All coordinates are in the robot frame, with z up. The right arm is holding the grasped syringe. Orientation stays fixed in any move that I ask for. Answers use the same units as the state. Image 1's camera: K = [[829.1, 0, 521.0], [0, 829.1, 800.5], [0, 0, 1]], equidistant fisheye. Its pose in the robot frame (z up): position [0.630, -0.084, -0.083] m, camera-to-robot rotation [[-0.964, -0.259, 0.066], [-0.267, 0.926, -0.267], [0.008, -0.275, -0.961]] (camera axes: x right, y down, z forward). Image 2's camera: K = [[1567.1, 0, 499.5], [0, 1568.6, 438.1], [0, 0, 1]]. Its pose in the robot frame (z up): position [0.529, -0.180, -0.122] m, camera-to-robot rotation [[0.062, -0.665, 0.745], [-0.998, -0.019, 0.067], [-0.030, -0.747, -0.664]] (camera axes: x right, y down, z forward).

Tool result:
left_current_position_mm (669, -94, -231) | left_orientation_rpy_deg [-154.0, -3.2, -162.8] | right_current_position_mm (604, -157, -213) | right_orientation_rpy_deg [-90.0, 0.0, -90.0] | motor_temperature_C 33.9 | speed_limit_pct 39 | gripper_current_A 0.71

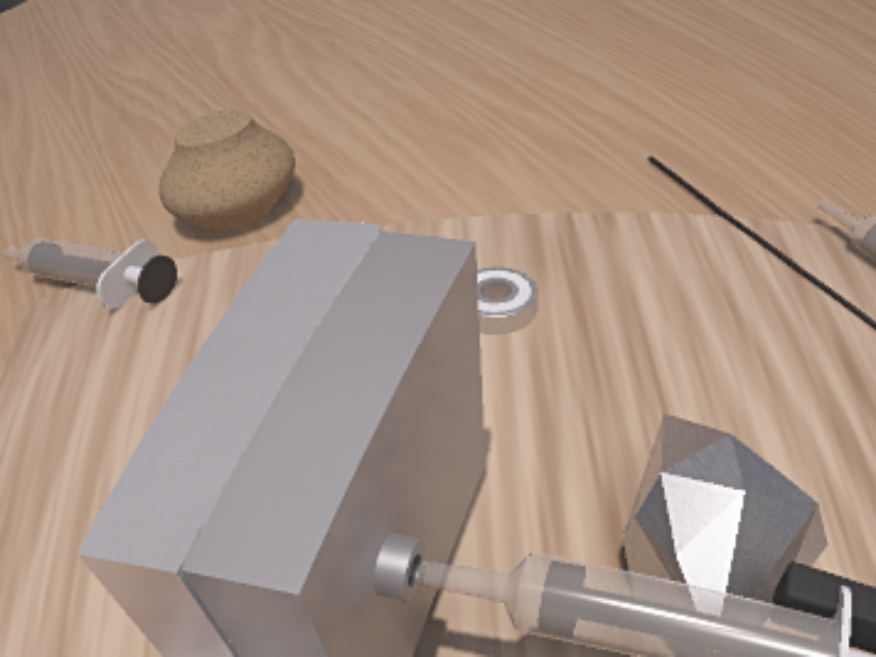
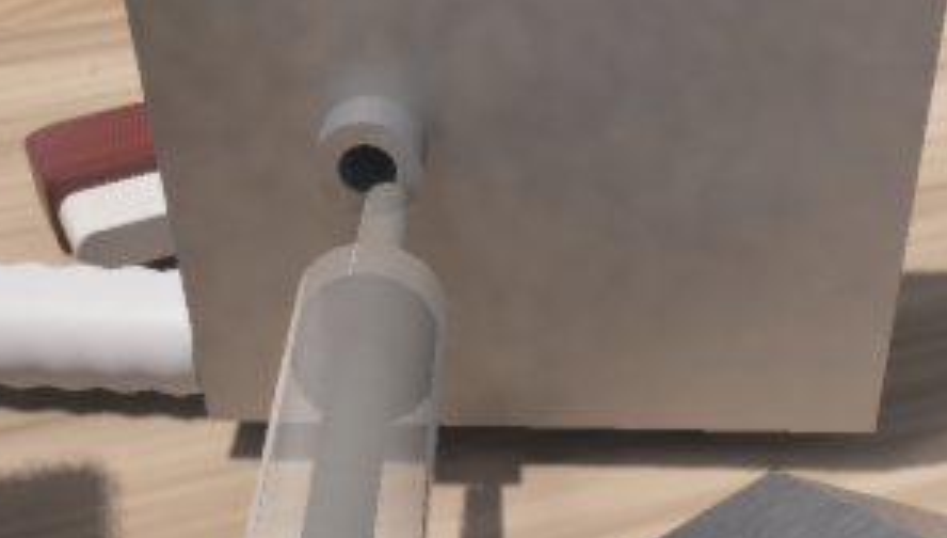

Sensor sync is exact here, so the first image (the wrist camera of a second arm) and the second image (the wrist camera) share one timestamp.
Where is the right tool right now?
(604, -157, -213)
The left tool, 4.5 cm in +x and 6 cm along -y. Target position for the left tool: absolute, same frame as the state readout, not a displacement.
(714, -154, -231)
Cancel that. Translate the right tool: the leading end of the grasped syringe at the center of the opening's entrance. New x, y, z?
(604, -155, -209)
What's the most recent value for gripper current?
0.71 A
